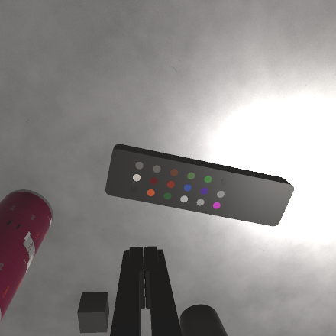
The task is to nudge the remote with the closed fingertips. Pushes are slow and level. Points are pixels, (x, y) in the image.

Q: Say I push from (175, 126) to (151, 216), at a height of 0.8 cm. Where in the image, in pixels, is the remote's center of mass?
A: (198, 186)

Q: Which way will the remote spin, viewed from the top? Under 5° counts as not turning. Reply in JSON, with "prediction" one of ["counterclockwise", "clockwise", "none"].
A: {"prediction": "counterclockwise"}
